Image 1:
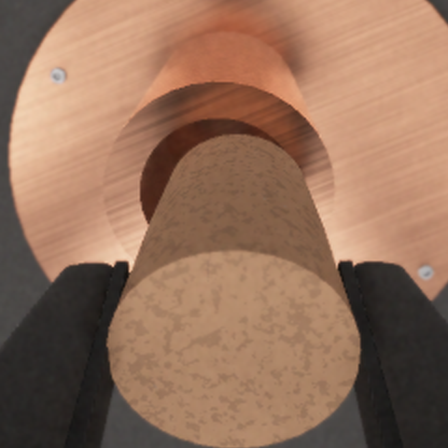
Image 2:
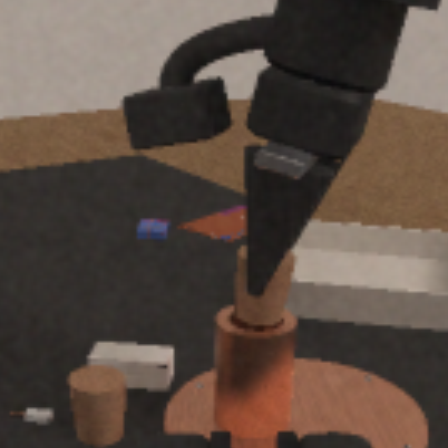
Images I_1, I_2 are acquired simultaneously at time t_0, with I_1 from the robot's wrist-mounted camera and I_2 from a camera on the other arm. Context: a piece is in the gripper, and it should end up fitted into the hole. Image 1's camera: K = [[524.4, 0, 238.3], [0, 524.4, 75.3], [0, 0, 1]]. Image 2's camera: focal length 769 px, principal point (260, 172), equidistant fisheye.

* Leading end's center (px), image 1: (237, 197)
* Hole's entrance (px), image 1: (219, 194)
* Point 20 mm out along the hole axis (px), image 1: (213, 270)
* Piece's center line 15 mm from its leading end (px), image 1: (235, 263)
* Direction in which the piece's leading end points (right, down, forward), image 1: [0.01, -0.32, 0.95]
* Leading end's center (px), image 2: (258, 314)
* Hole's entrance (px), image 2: (256, 319)
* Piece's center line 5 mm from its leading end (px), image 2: (259, 304)
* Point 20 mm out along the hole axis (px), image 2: (258, 277)
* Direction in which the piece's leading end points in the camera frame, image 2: [-0.14, 0.95, 0.27]
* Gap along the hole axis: 1.2 mm
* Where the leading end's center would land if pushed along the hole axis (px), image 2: (258, 316)
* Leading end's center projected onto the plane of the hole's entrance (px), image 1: (237, 194)
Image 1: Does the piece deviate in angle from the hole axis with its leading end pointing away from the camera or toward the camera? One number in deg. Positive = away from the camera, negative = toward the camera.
-6
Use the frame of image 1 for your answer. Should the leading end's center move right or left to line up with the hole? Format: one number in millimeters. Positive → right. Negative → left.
-2.8
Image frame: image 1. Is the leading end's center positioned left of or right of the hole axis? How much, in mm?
Right, 2.8 mm
